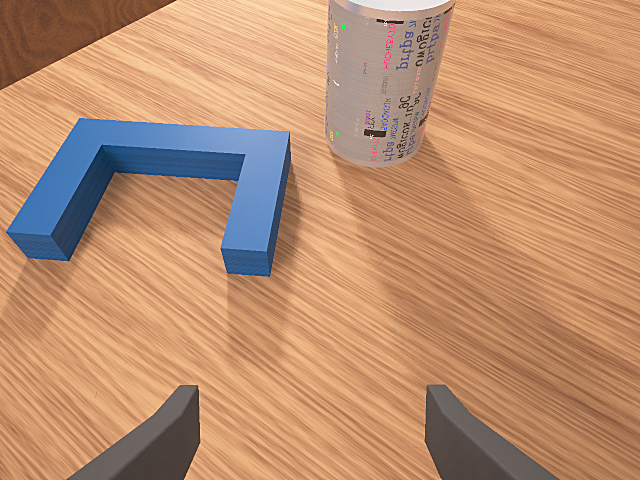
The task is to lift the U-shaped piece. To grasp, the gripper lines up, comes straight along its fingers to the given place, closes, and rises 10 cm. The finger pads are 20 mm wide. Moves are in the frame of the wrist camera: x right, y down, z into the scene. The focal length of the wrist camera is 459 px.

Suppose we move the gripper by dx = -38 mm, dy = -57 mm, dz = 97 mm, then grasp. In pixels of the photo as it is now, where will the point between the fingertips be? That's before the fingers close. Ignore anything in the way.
[245, 240]

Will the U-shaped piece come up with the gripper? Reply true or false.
false
